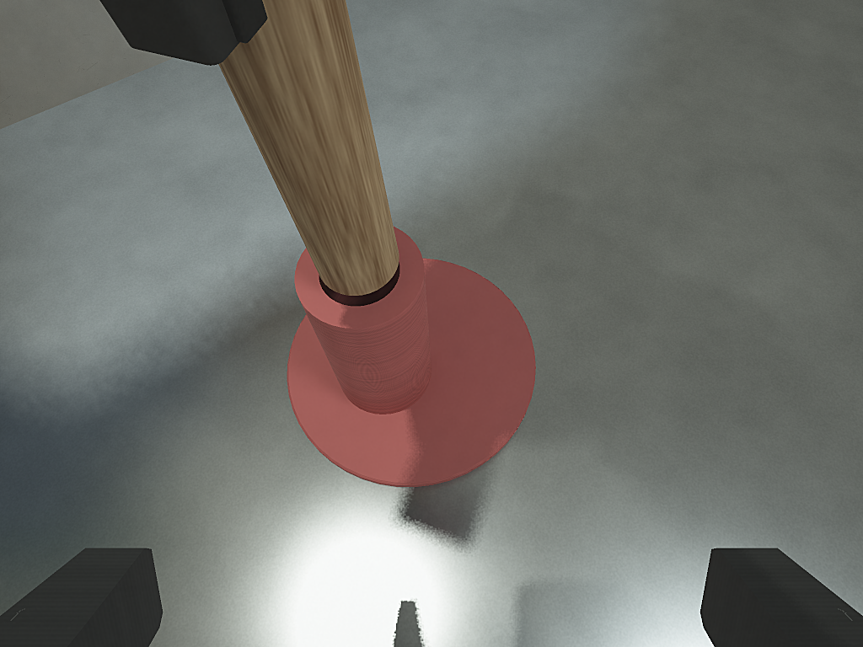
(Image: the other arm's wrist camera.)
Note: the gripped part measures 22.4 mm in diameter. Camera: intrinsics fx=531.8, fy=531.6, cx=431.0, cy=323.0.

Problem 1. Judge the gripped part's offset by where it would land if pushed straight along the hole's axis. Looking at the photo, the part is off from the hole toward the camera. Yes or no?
No

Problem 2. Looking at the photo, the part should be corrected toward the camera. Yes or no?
Yes

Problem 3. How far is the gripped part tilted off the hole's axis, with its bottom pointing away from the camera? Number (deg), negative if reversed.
2

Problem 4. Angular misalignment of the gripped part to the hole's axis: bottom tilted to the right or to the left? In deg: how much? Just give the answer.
right, 2 degrees

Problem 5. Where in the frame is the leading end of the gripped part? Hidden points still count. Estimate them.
(359, 263)

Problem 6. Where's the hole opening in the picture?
(359, 271)

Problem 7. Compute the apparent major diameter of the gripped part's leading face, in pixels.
67 px

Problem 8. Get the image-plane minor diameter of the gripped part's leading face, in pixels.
55 px

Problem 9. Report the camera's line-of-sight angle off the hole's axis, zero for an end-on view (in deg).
36 degrees

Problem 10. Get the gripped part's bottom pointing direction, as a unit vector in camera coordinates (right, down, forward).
[0.06, 0.45, 0.89]

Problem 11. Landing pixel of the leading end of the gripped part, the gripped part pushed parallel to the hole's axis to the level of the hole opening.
(360, 268)
